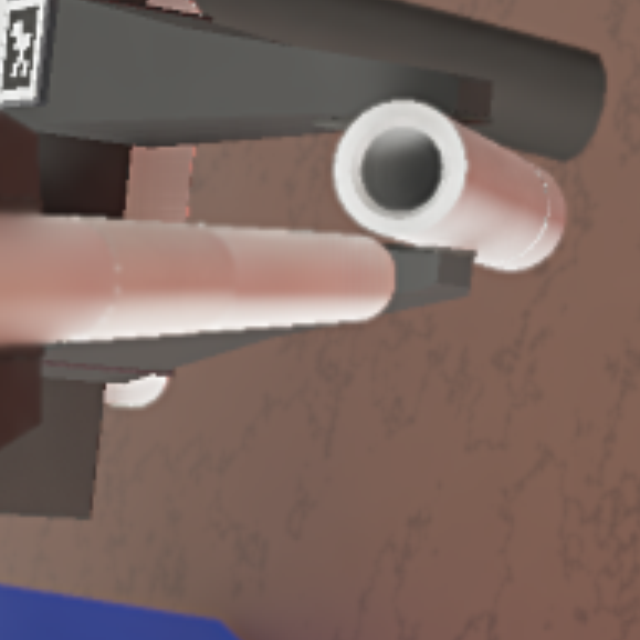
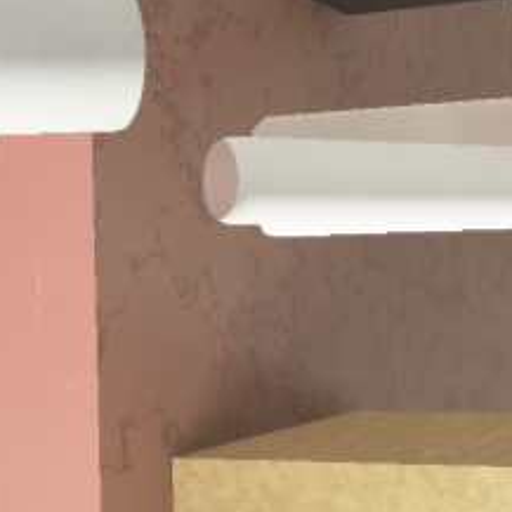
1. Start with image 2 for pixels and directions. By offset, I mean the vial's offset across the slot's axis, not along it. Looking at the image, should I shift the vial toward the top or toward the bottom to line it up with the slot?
Shift it toward the top of the image.

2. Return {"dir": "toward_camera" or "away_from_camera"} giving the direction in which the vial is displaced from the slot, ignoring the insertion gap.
{"dir": "away_from_camera"}

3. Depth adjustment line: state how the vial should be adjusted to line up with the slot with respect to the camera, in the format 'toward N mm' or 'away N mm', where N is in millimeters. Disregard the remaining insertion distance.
toward 1 mm

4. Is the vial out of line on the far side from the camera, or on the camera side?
On the far side from the camera, 1 mm.

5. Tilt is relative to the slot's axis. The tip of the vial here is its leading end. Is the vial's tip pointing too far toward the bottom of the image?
No
